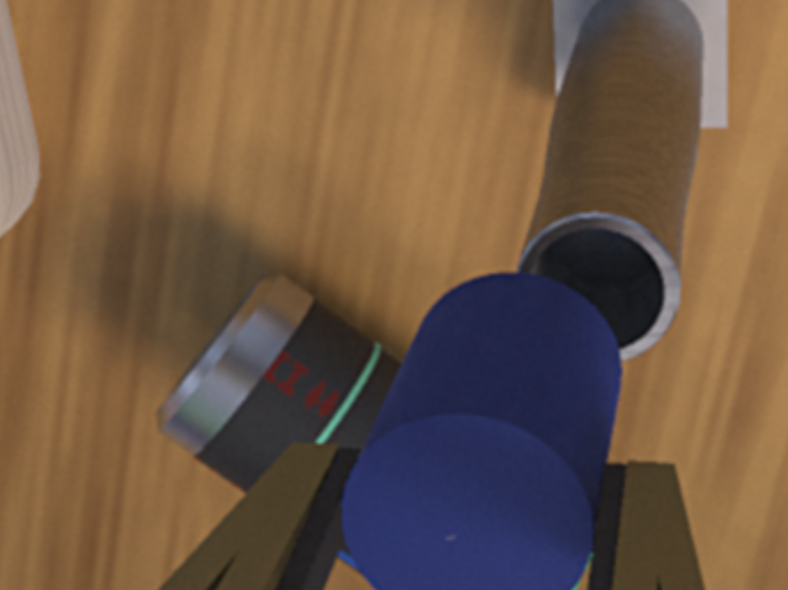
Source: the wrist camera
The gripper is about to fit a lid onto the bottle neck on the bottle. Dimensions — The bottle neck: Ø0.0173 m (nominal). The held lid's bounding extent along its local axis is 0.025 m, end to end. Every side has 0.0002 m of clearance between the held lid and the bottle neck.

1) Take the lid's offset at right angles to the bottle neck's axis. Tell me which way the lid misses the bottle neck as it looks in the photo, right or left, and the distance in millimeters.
Left, 6.1 millimeters
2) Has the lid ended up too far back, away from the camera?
Yes
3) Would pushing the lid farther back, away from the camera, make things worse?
Yes
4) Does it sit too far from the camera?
Yes.
